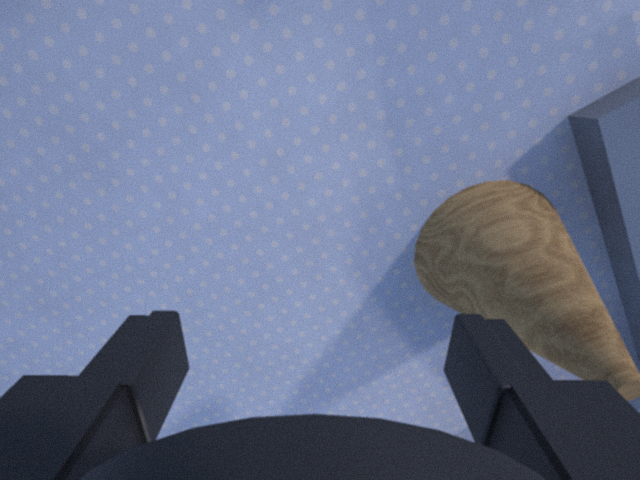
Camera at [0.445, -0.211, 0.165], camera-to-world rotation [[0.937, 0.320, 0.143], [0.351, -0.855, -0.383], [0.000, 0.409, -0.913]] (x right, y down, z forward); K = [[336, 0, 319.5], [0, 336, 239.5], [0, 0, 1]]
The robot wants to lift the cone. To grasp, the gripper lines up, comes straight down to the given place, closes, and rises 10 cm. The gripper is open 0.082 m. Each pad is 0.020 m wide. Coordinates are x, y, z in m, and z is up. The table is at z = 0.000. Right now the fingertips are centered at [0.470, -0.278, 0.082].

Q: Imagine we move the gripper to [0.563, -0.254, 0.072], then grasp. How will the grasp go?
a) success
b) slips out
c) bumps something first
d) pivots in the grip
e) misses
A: a
